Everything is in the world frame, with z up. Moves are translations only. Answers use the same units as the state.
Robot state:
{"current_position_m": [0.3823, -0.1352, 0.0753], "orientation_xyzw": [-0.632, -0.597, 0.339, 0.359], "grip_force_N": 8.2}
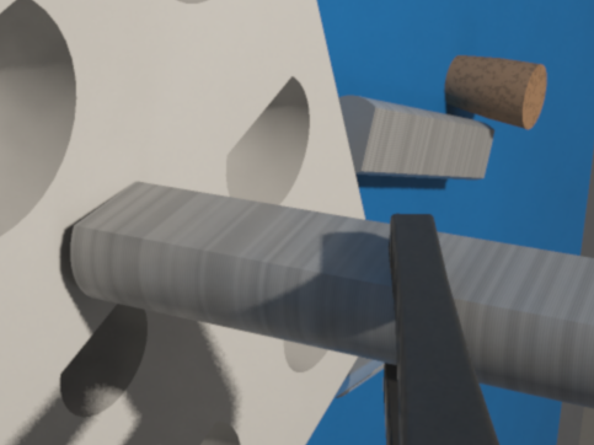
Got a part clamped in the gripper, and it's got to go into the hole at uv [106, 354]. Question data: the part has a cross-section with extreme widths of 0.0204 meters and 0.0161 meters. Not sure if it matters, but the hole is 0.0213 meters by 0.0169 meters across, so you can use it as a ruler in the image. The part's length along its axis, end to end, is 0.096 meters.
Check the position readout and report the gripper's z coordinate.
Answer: 0.0753

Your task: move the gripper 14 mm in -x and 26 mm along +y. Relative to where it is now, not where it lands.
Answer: [-0.0140, 0.0260, 0.0000]

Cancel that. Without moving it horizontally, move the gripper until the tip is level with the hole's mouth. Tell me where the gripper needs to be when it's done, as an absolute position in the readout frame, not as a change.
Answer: [0.3823, -0.1352, 0.0738]
